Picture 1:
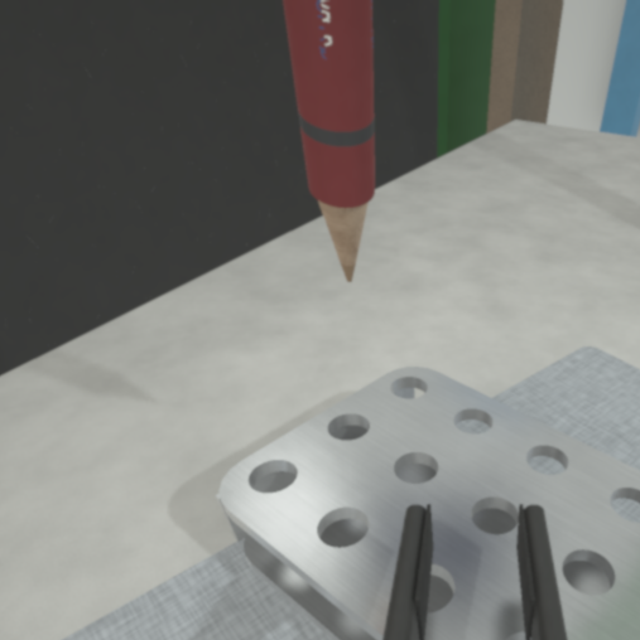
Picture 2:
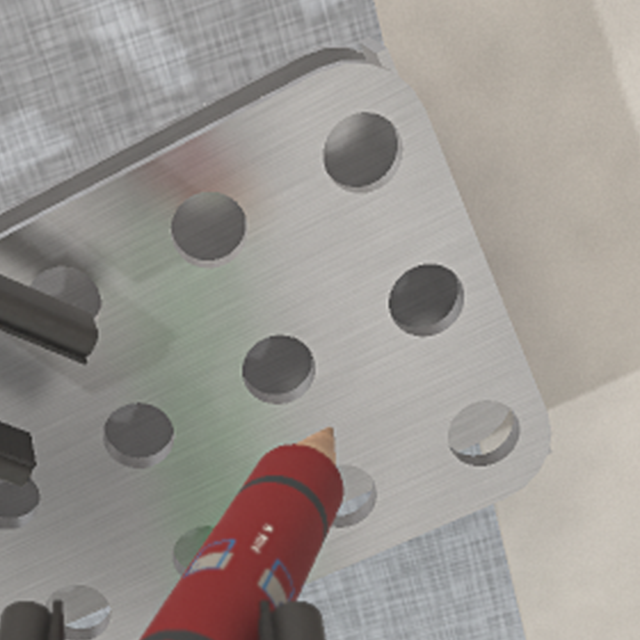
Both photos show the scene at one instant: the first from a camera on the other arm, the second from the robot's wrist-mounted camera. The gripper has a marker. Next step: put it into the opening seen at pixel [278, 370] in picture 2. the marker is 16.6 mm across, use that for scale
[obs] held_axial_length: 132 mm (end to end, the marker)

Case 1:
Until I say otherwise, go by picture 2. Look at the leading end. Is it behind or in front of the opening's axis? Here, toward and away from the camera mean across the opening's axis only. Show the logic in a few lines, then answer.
Picture 2: leading end at x=329, y=430, opening at x=278, y=370
Picture 1: leading end at x=349, y=280, opening at x=416, y=467
Let g be the gap along the axis, d the offset away from picture 2's camera, and s the offset to the right in picture 2
s ≈ 7.5 mm
In picture 2 it looks 14.2 mm out along the axis: 0.36 g + 0.93 d - 0.03 s = 14.2
In picture 1 it looks 59.1 mm out along the axis: 0.71 g + 0.43 d + 0.56 s = 59.1
Solving: g = 88.7 mm, d = -18.8 mm
So: in front
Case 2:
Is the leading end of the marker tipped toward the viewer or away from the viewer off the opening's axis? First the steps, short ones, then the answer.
Leading end at x=329, y=430
50 mm back along its center line: x=272, y=532
If it were straight, that would be at x=367, y=550
The difference has a component of 35.1 px toward the viewer
At about 5.36 px/mm, that's 35.1 / 5.36 = 6.5 mm
Its back end leans asin(6.5 / 50) = 7° that way, so its leading end points away from the viewer
So: away
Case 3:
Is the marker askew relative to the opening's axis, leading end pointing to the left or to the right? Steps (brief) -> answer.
Leading end at x=329, y=430
50 mm back along its center line: x=272, y=532
If it were straight, that would be at x=367, y=550
The difference has a component of 87.0 px to the left
At about 6.15 px/mm, that's 87.0 / 6.15 = 14.1 mm
Its back end leans asin(14.1 / 50) = 16° that way, so its leading end points to the right
So: right
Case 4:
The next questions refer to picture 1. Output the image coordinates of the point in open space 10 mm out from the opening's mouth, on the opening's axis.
x=415, y=451
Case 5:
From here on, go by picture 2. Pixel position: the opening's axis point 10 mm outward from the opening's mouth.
x=282, y=383
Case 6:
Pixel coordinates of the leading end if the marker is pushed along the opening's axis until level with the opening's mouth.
x=288, y=299
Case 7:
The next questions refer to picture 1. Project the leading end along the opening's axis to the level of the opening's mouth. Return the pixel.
x=372, y=477
